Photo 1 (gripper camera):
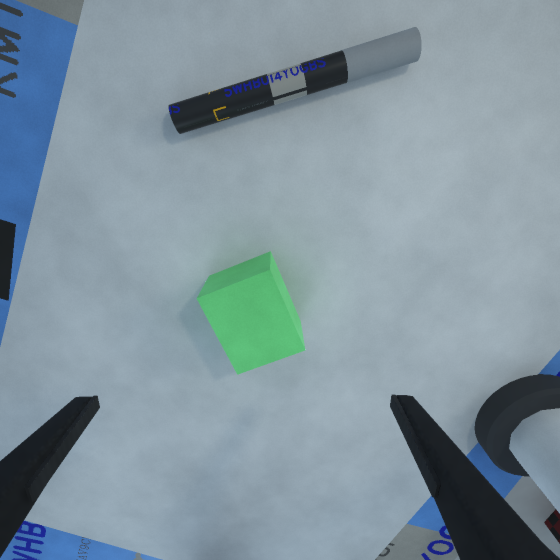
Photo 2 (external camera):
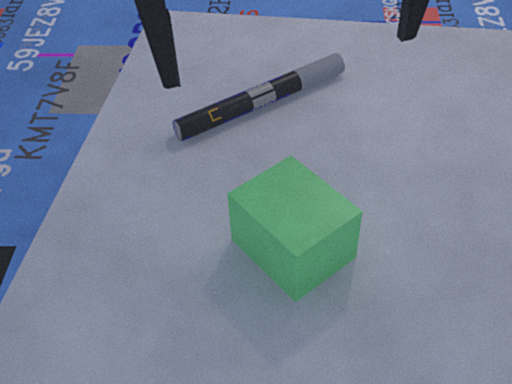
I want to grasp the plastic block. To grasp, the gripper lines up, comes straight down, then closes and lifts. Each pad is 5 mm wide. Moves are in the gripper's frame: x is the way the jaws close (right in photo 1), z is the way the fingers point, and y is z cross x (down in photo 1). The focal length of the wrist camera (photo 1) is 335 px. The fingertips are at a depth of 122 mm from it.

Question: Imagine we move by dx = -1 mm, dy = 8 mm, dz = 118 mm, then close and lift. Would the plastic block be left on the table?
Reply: No.

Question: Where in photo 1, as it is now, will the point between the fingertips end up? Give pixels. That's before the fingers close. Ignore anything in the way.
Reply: (257, 295)

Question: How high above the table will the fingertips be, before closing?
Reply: 5 mm
